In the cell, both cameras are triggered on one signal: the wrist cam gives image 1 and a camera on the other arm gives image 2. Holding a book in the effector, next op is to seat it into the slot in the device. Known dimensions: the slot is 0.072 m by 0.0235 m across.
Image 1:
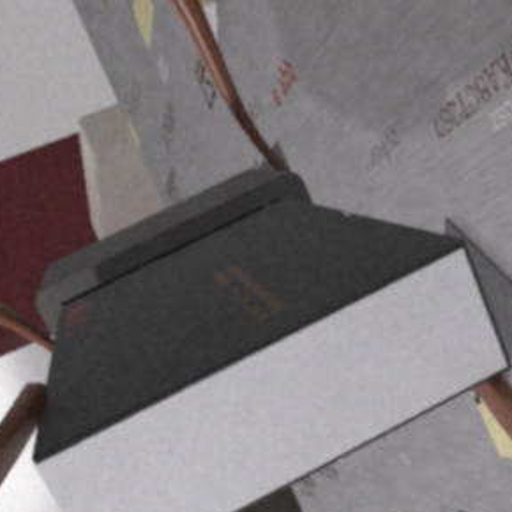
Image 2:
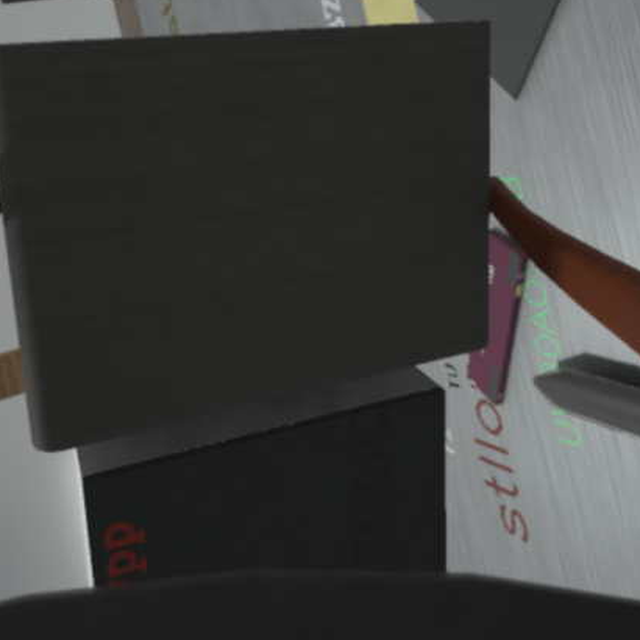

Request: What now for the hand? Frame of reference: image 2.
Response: It's lined up and straight, so guide it straight in.
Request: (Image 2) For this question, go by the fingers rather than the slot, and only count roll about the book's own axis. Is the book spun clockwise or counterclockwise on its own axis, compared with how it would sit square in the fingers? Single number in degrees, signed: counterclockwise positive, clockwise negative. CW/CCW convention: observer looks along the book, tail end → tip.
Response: 22
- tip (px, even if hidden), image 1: (193, 287)
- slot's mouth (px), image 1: (190, 283)
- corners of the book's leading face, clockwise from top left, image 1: (62, 309), (286, 200), (316, 266), (99, 374)
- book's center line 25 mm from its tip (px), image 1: (204, 301)
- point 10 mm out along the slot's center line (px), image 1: (194, 288)
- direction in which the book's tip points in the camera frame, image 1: [-0.24, -0.22, 0.95]
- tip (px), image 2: (260, 401)
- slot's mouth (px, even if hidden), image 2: (257, 357)
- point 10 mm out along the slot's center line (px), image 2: (260, 403)
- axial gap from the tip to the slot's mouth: 9.3 mm
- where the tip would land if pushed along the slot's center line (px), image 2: (258, 358)
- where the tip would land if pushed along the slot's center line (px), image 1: (189, 282)
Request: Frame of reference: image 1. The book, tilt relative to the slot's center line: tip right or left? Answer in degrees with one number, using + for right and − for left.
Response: 0
